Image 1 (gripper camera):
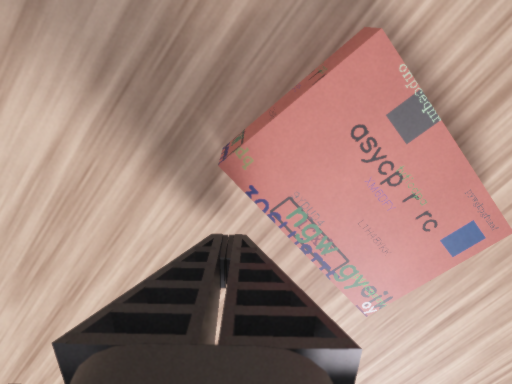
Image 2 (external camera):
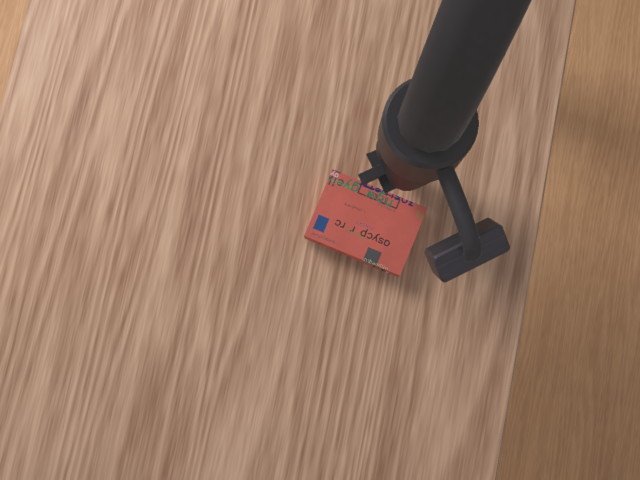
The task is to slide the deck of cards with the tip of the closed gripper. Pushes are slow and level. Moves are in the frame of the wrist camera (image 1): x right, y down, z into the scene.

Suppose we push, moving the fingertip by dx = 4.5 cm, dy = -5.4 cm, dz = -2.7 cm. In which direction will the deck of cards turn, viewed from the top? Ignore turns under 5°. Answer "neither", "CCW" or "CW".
CW
